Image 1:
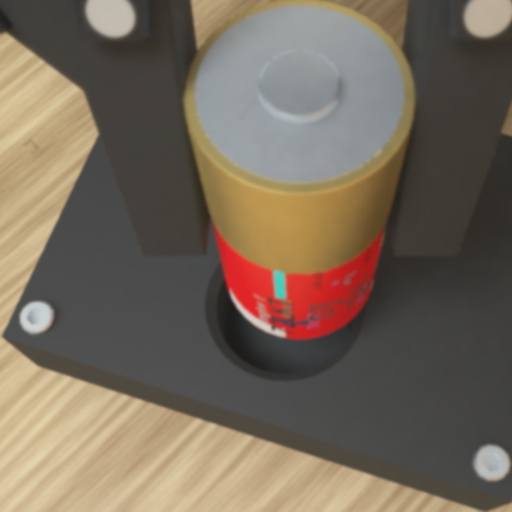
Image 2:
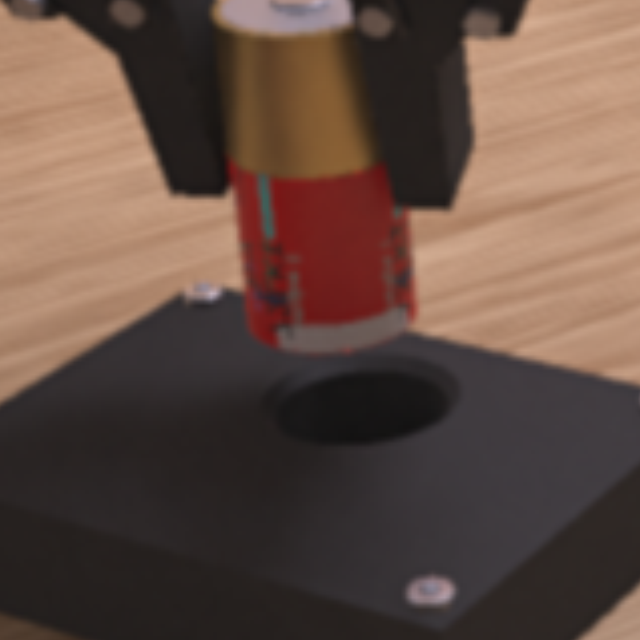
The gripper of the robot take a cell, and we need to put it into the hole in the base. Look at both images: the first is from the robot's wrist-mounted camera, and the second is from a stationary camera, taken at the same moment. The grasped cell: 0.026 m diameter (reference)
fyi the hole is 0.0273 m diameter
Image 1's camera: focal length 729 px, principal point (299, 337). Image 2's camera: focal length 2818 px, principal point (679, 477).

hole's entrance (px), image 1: (285, 303)
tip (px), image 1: (299, 269)
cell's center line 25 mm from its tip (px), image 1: (299, 200)
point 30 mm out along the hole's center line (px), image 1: (281, 234)
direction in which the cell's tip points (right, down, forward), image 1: [0.00, 0.31, 0.95]
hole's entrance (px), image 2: (361, 398)
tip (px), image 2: (333, 317)
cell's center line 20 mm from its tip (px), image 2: (321, 196)
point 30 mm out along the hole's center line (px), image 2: (343, 220)
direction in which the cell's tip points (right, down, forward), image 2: [0.03, 0.88, 0.48]
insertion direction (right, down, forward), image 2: [0.03, 0.88, 0.48]
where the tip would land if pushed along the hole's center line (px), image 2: (341, 400)
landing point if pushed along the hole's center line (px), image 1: (299, 298)

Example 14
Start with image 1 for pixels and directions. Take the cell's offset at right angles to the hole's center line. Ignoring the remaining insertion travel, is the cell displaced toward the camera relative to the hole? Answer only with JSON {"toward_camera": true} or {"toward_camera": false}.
{"toward_camera": false}

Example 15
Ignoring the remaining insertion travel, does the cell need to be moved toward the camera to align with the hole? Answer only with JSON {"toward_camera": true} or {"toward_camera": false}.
{"toward_camera": true}

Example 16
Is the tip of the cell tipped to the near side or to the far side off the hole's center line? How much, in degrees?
0 degrees

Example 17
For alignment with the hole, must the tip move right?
no
